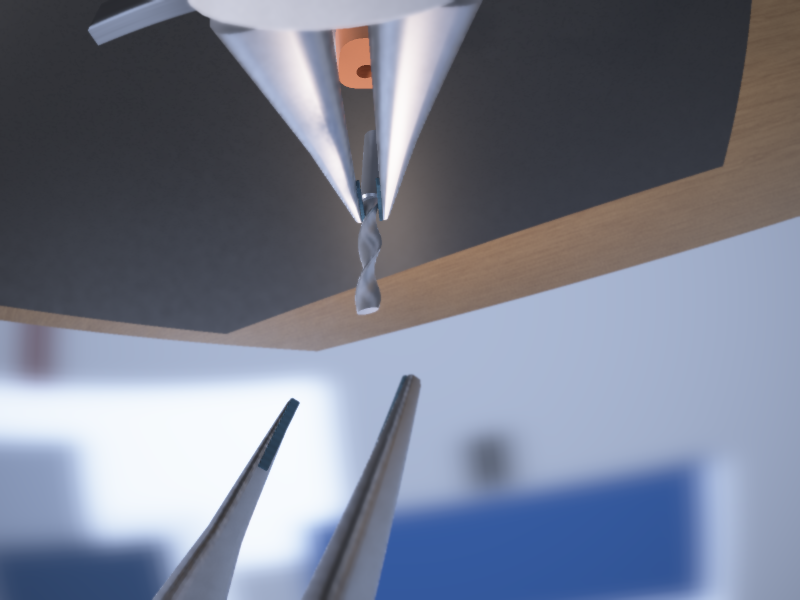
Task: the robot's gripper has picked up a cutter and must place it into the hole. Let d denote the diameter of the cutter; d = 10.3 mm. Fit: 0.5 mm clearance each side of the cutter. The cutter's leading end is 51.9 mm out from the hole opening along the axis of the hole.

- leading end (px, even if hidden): [374, 135]
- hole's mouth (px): [365, 71]
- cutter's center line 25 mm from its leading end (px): [372, 171]
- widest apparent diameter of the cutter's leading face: 16 px
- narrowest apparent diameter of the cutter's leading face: 11 px
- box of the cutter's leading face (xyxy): [366, 130, 382, 141]
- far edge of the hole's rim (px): [366, 78]
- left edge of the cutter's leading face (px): [366, 136]
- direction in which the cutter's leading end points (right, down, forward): [0.00, -0.91, 0.42]
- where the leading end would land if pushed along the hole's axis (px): [365, 67]
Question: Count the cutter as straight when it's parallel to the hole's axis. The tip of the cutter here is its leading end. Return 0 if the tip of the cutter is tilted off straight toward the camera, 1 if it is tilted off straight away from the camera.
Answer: 1
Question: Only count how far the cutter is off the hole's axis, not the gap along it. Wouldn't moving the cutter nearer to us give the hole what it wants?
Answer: No
